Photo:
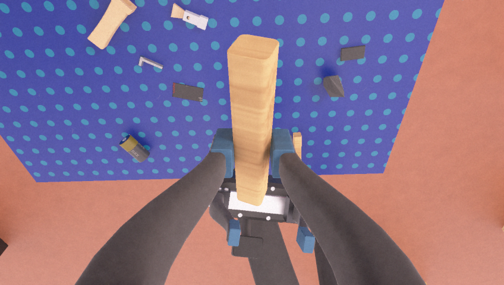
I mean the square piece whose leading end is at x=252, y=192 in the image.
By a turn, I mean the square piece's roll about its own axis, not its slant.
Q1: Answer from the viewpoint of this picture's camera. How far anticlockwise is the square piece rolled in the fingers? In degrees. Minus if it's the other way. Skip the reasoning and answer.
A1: -19
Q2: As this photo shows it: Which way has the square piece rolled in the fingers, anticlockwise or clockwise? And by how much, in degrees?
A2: 19 degrees clockwise
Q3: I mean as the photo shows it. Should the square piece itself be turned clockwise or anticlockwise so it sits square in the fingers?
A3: Anticlockwise
